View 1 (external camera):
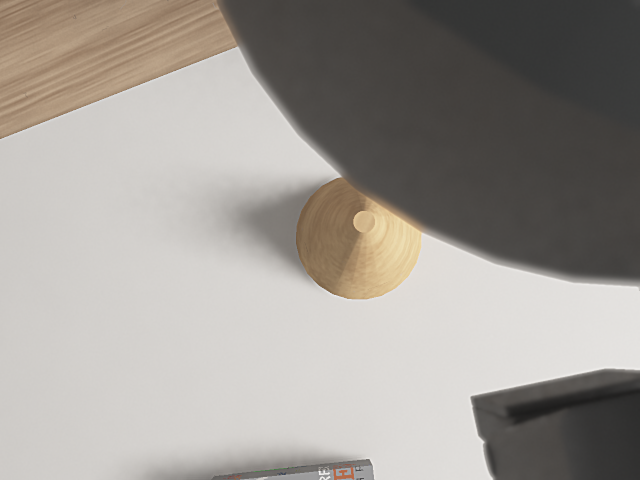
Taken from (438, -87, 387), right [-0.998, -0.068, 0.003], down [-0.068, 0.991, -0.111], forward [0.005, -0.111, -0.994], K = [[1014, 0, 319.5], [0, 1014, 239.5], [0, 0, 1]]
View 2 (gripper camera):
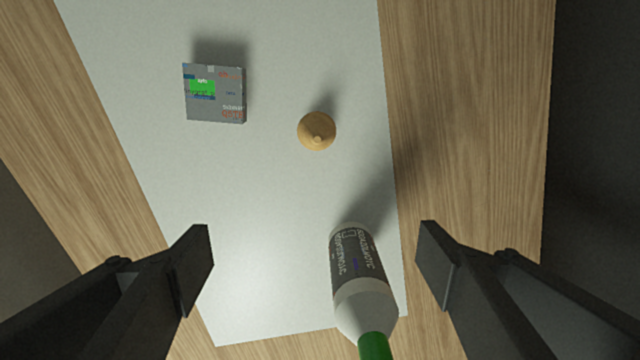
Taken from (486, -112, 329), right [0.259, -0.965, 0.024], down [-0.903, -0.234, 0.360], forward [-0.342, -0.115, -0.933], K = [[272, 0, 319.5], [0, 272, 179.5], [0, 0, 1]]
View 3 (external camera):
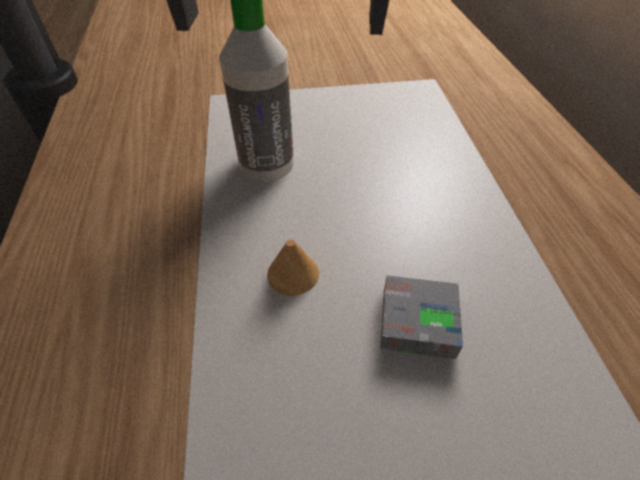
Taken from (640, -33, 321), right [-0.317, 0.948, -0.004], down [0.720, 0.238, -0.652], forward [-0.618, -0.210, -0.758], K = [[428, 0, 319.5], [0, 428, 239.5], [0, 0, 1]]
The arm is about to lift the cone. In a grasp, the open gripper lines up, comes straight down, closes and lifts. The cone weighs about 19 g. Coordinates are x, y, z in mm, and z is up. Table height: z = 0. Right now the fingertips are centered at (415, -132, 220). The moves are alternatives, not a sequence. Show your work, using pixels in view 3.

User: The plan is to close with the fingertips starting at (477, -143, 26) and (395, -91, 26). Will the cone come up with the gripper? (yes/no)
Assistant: Open fingertips: (256, 300) and (346, 242)
Their height above the table: 26 mm
Way in: clear.
The fingers overlap it by 12 mm from their tips.
They meet a corner or a slope.
That's too steep for friction to hold.
Answer: no

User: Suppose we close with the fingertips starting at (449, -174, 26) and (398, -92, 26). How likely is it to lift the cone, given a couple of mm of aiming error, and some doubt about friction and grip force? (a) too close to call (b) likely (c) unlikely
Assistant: Open fingertips: (236, 264) and (344, 244)
Their height above the table: 26 mm
Way in: clear.
The fingers overlap it by 18 mm from their tips.
Width at the pads: 23 mm
Once gripped, the pads press on it about 25° from head-on.
Weight: about 19 g
Center of mass: (292, 265), 1 mm horizontally from the middle of where it's gripped
The pads can hold that.
Answer: b
